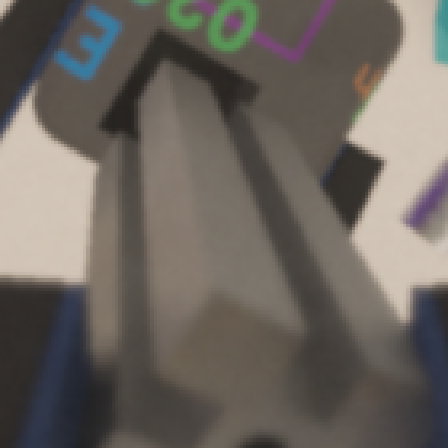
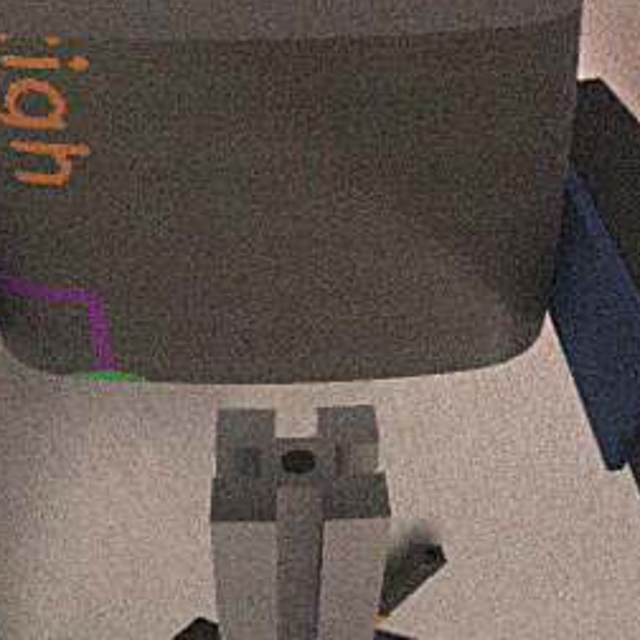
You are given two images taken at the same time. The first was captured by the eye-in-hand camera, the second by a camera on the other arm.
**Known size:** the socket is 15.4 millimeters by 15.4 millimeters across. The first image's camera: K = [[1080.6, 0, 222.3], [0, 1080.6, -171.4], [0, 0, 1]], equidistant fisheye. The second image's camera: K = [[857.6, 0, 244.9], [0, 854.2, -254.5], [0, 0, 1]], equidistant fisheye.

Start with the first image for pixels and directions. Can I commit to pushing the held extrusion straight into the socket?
Yes. It's lined up and straight, so slide it straight in.
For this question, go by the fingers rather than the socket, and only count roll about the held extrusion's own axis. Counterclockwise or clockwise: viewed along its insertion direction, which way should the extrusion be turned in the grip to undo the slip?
It should be turned counterclockwise in the grip.
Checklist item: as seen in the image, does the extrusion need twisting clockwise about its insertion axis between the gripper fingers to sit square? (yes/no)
No
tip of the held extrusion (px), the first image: (188, 150)
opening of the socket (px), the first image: (179, 107)
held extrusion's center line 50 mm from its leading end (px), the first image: (235, 350)
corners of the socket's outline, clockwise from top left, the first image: (158, 26), (262, 86), (200, 186), (96, 127)
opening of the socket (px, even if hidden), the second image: (300, 294)
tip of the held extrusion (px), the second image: (298, 461)
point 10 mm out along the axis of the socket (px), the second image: (299, 381)
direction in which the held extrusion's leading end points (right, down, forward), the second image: [-0.02, -1.00, -0.02]
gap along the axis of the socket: 2.1 cm
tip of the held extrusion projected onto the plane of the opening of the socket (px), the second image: (300, 294)
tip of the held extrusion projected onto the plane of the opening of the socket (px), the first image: (179, 107)
